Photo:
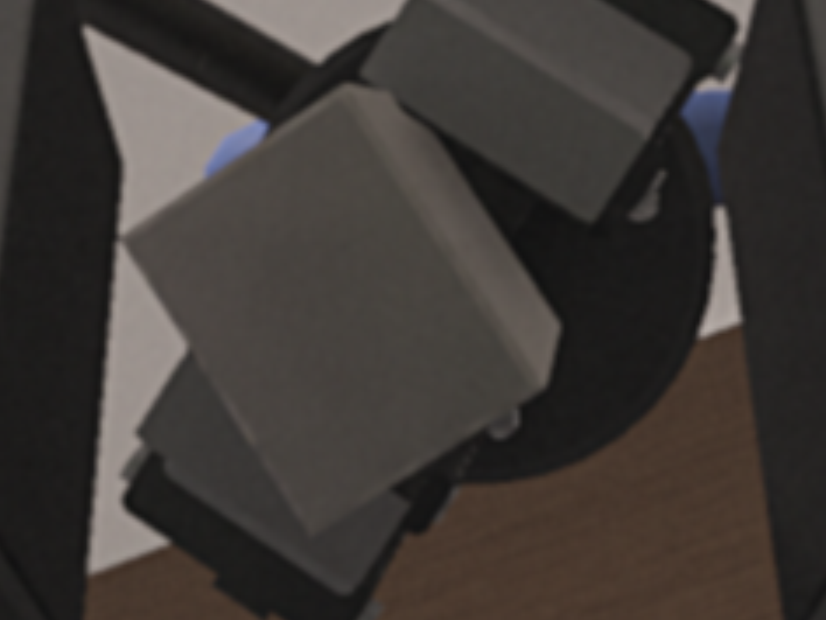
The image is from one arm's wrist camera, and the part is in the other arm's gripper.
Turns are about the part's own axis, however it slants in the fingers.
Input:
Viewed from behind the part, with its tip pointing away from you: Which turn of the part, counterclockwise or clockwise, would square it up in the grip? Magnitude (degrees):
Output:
clockwise, 24°

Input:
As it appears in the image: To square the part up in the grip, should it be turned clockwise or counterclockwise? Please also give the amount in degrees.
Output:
counterclockwise, 24°

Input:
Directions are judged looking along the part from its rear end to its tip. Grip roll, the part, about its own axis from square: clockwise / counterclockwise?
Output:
counterclockwise

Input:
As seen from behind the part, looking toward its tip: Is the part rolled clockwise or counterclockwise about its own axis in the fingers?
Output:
counterclockwise
